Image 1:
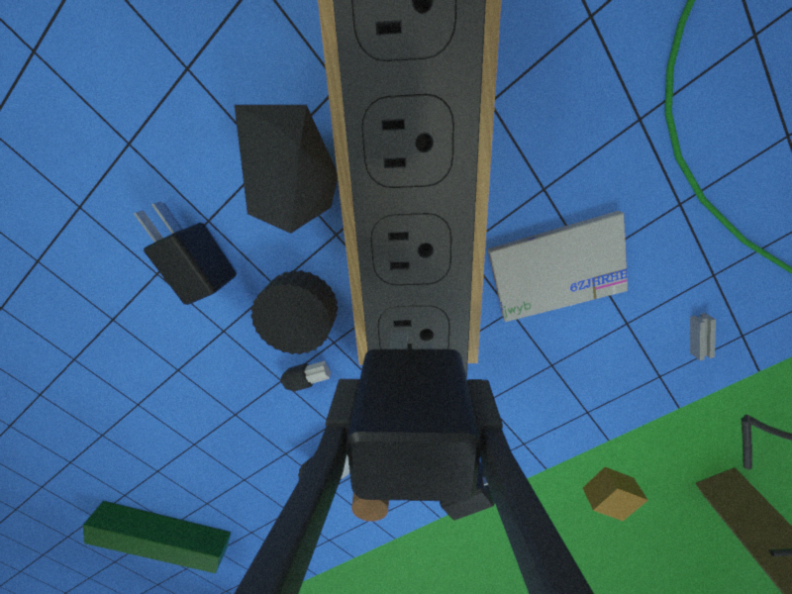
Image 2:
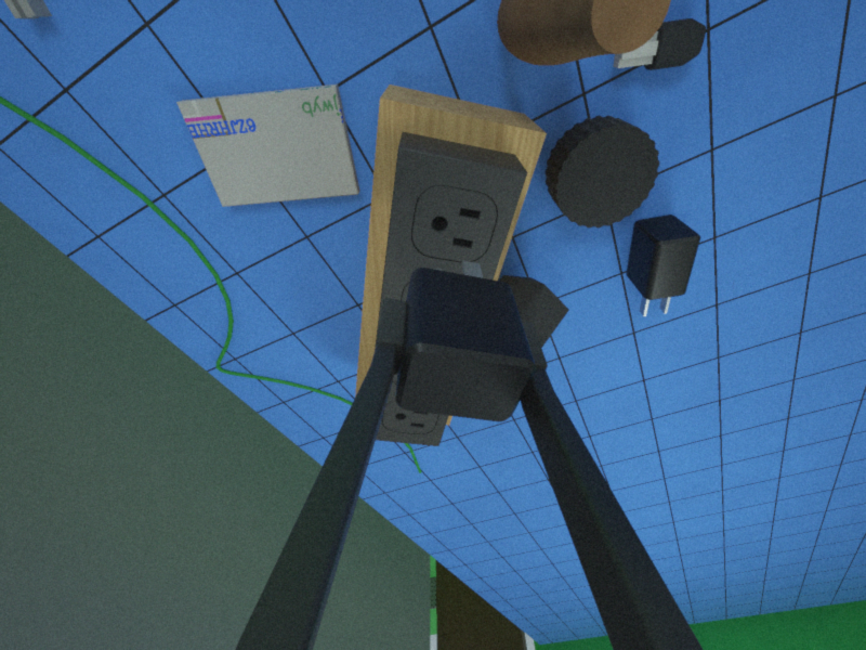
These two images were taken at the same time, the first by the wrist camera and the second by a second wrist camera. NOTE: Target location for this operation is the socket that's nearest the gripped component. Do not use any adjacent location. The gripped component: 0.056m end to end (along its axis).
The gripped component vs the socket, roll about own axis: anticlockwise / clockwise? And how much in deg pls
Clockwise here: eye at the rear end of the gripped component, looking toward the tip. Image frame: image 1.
Clockwise, 1 deg
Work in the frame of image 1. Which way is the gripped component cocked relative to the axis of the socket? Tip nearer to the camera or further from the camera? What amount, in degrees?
0 deg
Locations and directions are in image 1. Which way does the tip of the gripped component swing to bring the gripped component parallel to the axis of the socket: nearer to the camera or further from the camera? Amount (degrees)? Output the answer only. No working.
0 deg
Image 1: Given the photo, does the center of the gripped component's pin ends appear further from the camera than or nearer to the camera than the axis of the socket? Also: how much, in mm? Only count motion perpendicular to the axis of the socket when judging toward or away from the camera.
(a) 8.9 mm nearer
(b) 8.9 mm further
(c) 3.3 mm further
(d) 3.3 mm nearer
a
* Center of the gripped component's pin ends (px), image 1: (412, 347)
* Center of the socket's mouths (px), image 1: (413, 335)
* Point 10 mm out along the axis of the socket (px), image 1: (414, 346)
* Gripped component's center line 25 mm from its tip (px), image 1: (413, 389)
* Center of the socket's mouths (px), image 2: (453, 226)
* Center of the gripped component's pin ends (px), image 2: (452, 275)
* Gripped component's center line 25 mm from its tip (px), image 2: (456, 316)
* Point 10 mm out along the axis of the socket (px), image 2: (455, 237)
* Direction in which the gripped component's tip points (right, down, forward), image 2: [-0.01, -0.62, 0.78]
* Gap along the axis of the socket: 24.0 mm
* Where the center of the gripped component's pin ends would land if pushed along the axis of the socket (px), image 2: (449, 246)
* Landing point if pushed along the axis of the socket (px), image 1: (412, 318)
